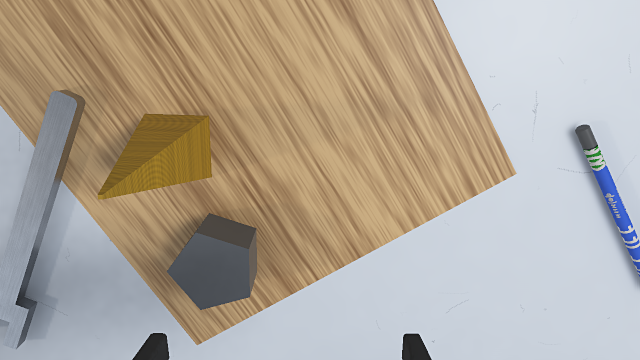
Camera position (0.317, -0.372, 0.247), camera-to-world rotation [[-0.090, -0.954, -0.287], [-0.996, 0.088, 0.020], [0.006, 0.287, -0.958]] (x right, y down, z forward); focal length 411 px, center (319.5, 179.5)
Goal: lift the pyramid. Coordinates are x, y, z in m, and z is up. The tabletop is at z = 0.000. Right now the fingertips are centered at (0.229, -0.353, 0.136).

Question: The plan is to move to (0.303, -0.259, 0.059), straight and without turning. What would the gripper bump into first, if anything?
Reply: Nothing

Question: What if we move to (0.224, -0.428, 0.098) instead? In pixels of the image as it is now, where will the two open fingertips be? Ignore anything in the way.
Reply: (383, 280) and (566, 281)

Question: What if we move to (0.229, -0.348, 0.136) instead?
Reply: (151, 348) and (385, 348)

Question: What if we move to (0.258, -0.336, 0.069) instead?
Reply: (169, 199) and (333, 199)

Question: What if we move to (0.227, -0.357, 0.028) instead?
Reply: (239, 221) and (370, 221)

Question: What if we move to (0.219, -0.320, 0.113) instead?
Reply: (107, 337) and (304, 337)
